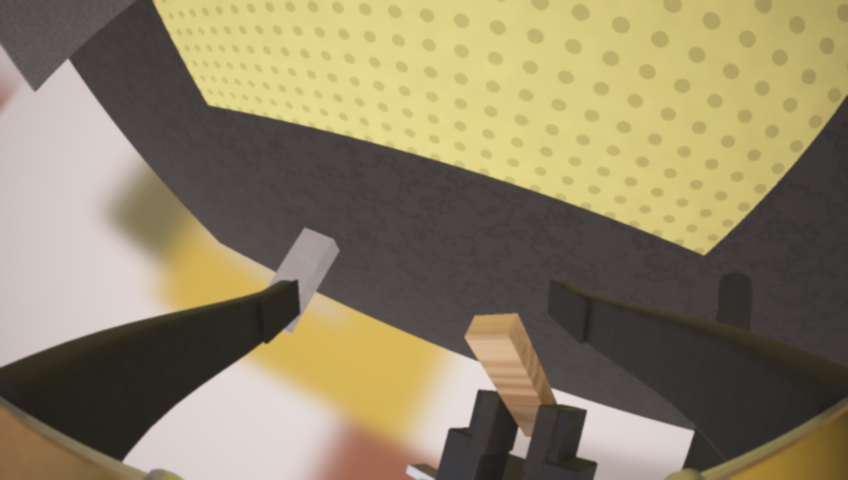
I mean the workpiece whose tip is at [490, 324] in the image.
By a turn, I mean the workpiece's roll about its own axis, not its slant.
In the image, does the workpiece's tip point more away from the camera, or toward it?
Toward

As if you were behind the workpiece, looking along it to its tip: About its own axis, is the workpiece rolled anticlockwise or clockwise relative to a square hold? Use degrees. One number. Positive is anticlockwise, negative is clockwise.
-11

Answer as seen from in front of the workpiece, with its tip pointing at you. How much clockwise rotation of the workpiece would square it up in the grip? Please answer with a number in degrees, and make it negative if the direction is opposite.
11
